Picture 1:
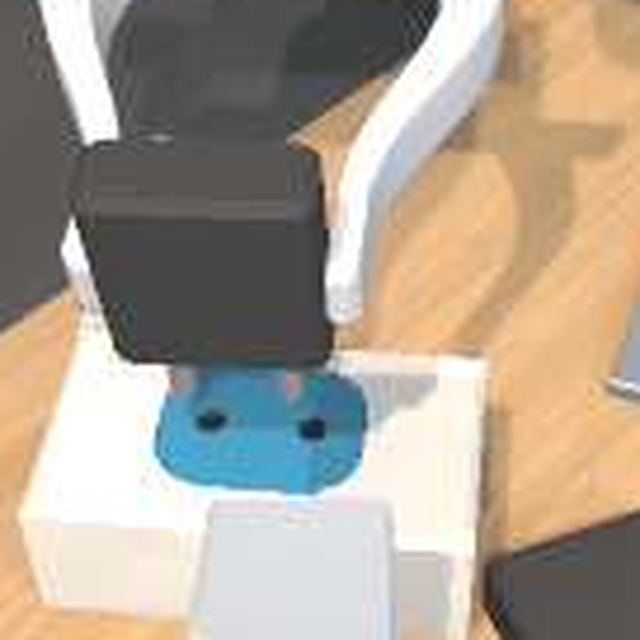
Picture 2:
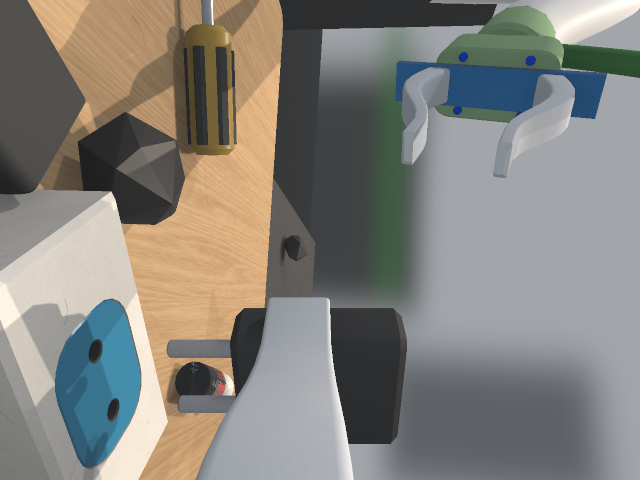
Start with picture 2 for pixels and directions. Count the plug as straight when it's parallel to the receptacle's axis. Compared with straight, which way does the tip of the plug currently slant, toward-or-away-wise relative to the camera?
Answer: Toward the camera
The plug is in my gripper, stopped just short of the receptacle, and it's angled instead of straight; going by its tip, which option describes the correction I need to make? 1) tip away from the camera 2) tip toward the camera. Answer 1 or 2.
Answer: 1
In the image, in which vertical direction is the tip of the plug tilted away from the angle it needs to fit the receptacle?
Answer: Down
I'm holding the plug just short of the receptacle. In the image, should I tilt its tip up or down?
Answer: Up
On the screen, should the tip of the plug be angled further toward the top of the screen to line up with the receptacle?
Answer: Yes
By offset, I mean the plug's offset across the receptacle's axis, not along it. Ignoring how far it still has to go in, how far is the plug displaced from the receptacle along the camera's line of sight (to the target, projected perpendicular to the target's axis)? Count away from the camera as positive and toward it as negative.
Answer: +5.7 mm
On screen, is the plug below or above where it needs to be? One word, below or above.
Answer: above
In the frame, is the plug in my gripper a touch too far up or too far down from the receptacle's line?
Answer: up
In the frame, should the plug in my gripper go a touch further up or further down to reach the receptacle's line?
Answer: down
